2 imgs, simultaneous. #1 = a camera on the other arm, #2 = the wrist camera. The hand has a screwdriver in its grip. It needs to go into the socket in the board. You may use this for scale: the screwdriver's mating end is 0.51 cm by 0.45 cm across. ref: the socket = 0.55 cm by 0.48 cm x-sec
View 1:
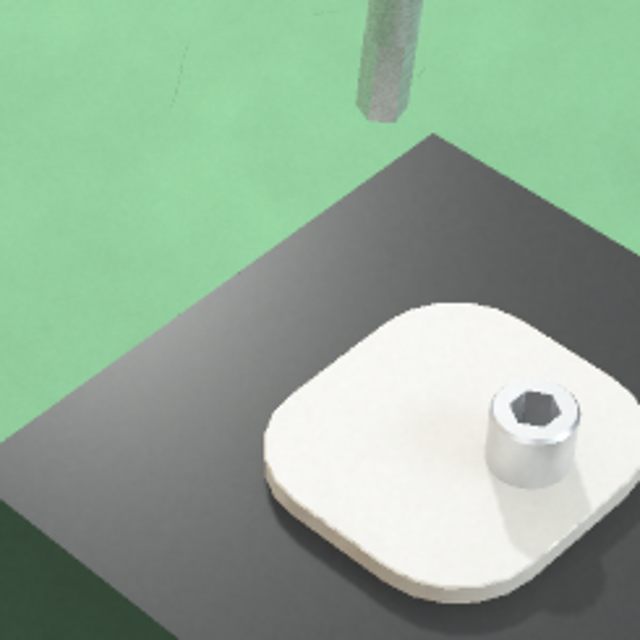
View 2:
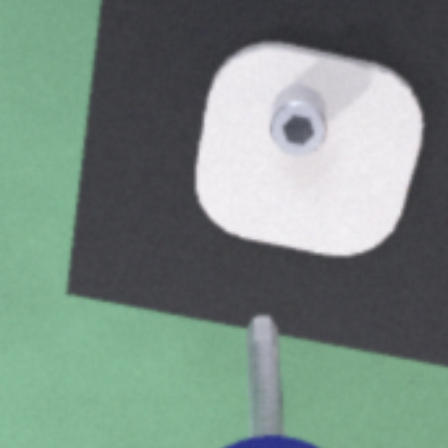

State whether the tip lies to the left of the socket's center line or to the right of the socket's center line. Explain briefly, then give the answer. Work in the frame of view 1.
Tip at (381, 108), socket at (535, 408)
Gap along the axis ≈ 24.8 mm
Pushed straight in, it lands at (372, 294)
Its miss has a component of 172.4 px to the left
Scale that way ≈ 9.54 px/mm
Offset = 172.4 / 9.54 = 18.1 mm
=> Left
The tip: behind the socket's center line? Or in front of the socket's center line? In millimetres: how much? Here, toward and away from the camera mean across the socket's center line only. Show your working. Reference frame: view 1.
View 1: tip at (381, 108), socket at (535, 408)
View 2: tip at (262, 328), socket at (298, 130)
Let g be the gap along the axis, d the offset away from view 1's camera, and s the offset to the right in view 1
s ≈ -18.1 mm
In view 1 it looks 27.2 mm out along the axis: 0.7 g + 0.72 d + 0.04 s = 27.2
In view 2 it looks -5.6 mm across the axis (right is positive): -0.9 d - 0.44 s = -5.6
Solving: g = 24.4 mm, d = 15.1 mm
=> 15.1 mm behind
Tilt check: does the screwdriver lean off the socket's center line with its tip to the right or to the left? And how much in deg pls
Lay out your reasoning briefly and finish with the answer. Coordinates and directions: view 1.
Tip at (381, 108)
10 mm back along its center line: (391, 28)
If it were straight, that would be at (385, 22)
The difference has a component of 7.4 px to the right
At about 10.61 px/mm, that's 7.4 / 10.61 = 0.7 mm
Its tail end leans asin(0.7 / 10) = 4° that way, so its tip points to the left
=> 4 degrees left
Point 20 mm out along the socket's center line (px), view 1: (555, 262)
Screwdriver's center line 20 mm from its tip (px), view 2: (264, 384)
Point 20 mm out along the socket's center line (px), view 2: (297, 183)
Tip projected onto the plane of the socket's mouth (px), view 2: (265, 256)
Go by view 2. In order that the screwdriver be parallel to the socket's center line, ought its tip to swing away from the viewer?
No
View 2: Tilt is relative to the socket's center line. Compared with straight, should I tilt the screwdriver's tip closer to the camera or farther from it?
Closer to the camera.
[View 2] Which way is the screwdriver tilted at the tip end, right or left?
Left
